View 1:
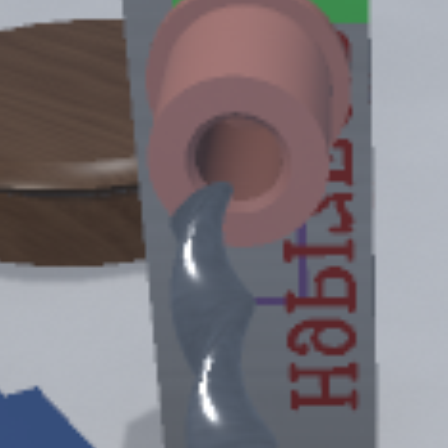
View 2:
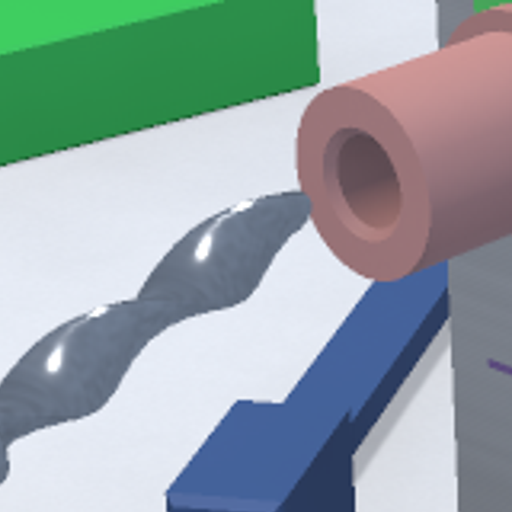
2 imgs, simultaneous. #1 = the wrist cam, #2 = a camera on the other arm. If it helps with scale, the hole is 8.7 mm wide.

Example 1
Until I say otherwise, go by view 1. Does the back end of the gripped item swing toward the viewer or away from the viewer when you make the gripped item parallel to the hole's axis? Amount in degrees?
Toward, 8.2°

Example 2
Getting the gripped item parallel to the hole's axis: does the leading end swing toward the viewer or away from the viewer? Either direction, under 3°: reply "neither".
Away

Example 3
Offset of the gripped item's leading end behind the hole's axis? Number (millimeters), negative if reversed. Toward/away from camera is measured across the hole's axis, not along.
3

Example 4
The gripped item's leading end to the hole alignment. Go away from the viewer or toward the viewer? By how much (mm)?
Toward, 3 mm

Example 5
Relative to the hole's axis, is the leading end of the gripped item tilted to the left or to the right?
Left

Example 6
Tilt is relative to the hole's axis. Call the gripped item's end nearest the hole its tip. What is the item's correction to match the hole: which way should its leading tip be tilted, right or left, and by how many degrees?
Right, 9.5 degrees
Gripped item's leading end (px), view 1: [201, 207]
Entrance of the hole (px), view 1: [238, 163]
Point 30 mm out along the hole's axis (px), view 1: [219, 306]
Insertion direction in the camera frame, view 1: [-0.03, -0.59, 0.80]
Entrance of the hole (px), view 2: [361, 184]
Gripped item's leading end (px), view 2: [288, 213]
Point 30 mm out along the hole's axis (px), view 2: [103, 280]
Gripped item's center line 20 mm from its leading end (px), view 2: [143, 320]
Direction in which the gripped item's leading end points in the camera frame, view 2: [0.60, -0.57, 0.55]
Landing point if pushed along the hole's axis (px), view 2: [337, 195]
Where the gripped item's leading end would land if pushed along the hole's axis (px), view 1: [205, 181]

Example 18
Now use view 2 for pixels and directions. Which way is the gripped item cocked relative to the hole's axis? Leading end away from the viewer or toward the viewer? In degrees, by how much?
Away, 2.5°

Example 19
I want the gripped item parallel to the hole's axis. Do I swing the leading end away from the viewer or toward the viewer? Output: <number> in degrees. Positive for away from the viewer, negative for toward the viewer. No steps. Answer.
-2.5
